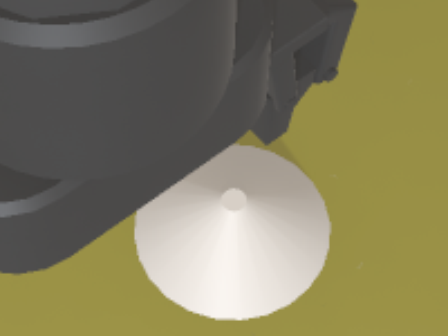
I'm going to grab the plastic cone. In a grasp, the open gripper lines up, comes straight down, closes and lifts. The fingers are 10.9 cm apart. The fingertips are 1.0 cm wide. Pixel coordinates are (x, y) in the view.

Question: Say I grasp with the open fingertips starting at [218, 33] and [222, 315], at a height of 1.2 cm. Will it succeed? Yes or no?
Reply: No
